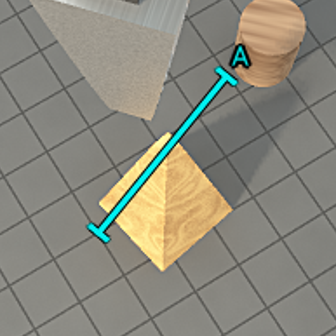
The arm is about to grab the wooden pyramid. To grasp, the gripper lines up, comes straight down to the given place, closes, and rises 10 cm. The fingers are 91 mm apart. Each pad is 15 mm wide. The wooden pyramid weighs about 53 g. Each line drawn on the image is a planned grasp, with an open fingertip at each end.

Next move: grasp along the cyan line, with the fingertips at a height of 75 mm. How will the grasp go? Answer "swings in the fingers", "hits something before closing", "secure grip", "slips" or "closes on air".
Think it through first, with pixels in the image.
Open fingertips: (98, 232) and (226, 76)
Way in: clear.
The fingers overlap it by 8 mm from their tips.
Width at the pads: 13 mm
Once gripped, the pads press on it about 15° from head-on.
Weight: about 53 g
Center of mass: (166, 191), 0 mm horizontally from the middle of where it's gripped
The pads can hold that.
Answer: secure grip
